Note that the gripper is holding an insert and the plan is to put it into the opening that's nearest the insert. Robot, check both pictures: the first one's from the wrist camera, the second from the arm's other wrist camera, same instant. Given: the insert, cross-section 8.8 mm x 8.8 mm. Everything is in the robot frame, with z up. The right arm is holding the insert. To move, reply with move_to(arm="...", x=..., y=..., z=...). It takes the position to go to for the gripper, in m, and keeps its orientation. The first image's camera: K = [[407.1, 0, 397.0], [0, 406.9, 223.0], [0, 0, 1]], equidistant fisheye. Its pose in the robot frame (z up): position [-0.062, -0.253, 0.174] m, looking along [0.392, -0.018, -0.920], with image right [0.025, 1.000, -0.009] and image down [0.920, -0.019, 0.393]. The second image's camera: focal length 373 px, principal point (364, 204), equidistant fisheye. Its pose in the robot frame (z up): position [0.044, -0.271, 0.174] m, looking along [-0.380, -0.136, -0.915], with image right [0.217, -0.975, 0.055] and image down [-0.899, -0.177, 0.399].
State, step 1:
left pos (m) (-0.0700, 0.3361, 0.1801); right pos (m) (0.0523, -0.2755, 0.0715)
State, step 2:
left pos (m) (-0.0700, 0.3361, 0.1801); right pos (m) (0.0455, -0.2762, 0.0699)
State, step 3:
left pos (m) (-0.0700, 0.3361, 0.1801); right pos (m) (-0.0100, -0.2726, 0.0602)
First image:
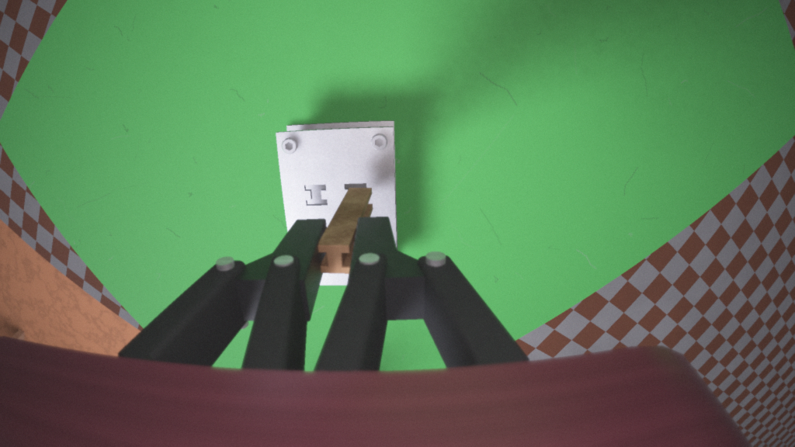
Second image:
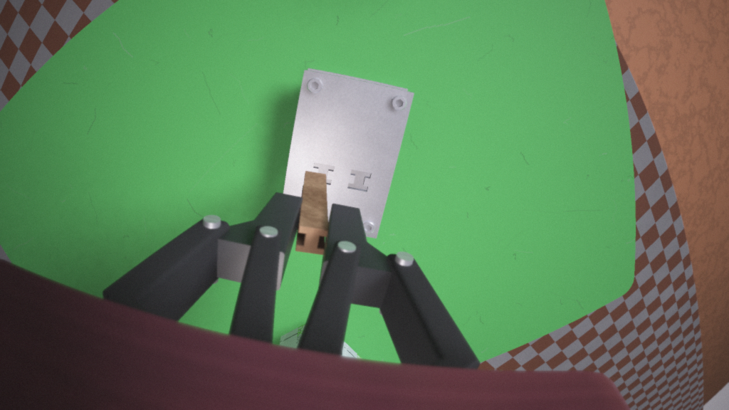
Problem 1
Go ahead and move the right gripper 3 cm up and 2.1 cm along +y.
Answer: move_to(arm="right", x=-0.0100, y=-0.2516, z=0.0902)

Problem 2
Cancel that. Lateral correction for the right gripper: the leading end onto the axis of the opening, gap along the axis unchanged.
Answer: move_to(arm="right", x=-0.0088, y=-0.2756, z=0.0602)
